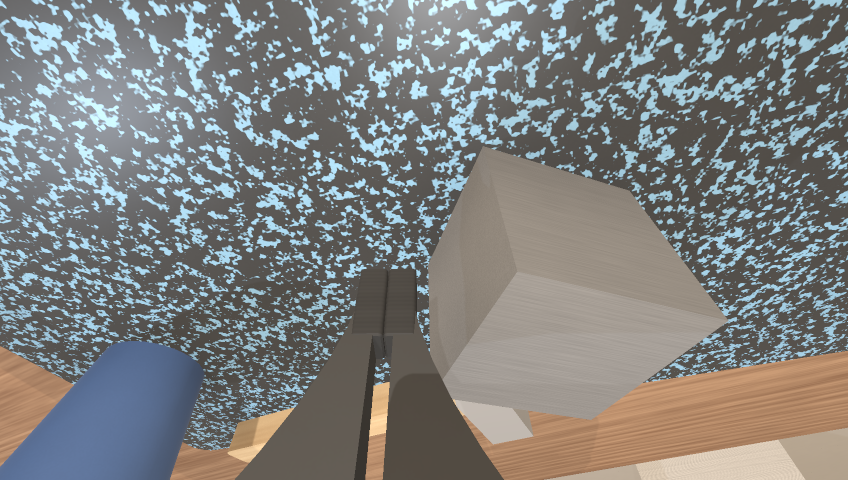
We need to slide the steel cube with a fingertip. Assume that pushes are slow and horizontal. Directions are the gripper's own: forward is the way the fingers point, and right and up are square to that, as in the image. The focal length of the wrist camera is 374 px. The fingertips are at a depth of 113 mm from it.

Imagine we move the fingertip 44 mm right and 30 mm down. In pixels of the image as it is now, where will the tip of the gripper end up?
[519, 337]

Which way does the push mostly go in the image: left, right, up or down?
right

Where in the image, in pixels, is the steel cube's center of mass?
[537, 285]

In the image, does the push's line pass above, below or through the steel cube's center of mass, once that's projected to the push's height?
Below it

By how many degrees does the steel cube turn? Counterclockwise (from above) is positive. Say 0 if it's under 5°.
39
